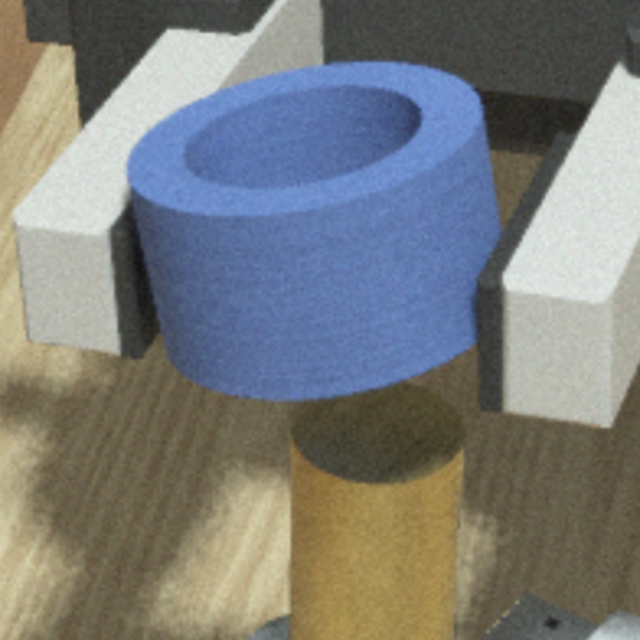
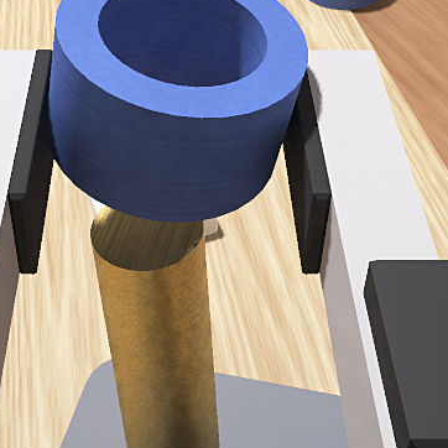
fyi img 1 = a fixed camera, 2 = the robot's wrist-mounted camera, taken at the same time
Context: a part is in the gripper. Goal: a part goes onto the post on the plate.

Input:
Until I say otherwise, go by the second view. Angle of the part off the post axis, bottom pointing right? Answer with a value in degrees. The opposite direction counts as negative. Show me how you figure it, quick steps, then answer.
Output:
Bottom at (162, 134)
10 mm back along its center line: (174, 76)
If it were straight, that would be at (156, 71)
The difference has a component of 17.1 px right
At about 8.02 px/mm, that's 17.1 / 8.02 = 2.1 mm
Its top leans asin(2.1 / 10) = 12° that way, so its bottom points left
Final answer: -12
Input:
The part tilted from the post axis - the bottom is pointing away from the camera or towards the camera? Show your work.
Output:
Bottom at (162, 134)
10 mm back along its center line: (174, 76)
If it were straight, that would be at (156, 71)
The difference has a component of 4.6 px towards the camera
At about 4.59 px/mm, that's 4.6 / 4.59 = 1.0 mm
Its top leans asin(1.0 / 10) = 6° that way, so its bottom points away from the camera
Final answer: away
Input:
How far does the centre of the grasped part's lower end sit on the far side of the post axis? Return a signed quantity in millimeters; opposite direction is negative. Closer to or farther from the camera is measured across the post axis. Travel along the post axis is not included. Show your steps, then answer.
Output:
The second view: bottom at (162, 134), post at (146, 227)
The first view: bottom at (336, 315), post at (377, 430)
Let g be the gap along the axis, d the offset away from the second view's camera, and s the offset to the right in the second view
s ≈ 3.5 mm
In the second view it looks 11.7 mm out along the axis: 0.71 g + 0.7 d - 0.01 s = 11.7
In the first view it looks 9.9 mm out along the axis: 0.79 g - 0.6 d + 0.12 s = 9.9
Solving: g = 14.0 mm, d = 2.6 mm
Final answer: +2.6
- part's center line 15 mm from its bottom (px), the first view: (306, 159)
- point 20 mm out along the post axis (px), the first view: (384, 246)
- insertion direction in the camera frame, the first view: [0.02, 0.81, 0.59]
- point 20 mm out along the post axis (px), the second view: (132, 112)
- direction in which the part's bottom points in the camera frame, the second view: [-0.15, 0.77, 0.62]
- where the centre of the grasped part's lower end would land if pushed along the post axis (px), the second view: (170, 211)
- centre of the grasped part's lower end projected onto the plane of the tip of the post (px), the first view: (333, 441)
